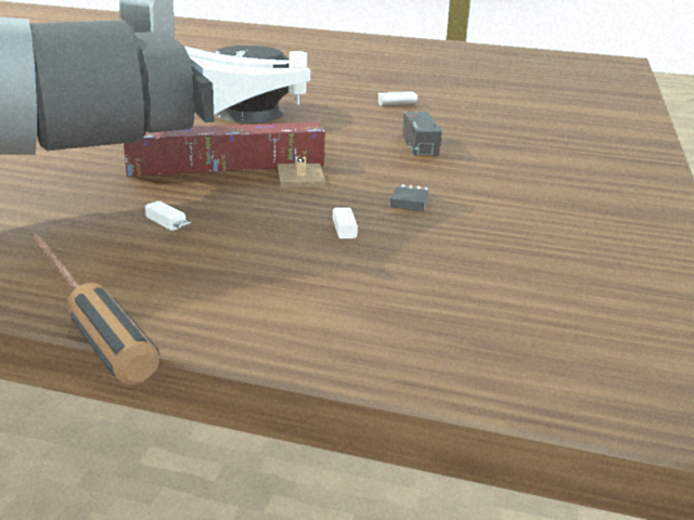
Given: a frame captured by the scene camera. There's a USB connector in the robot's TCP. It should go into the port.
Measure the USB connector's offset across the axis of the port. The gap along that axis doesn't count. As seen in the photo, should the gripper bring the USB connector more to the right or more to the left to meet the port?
It should bring it more to the right.
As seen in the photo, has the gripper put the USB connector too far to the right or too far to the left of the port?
It has put it too far to the left.
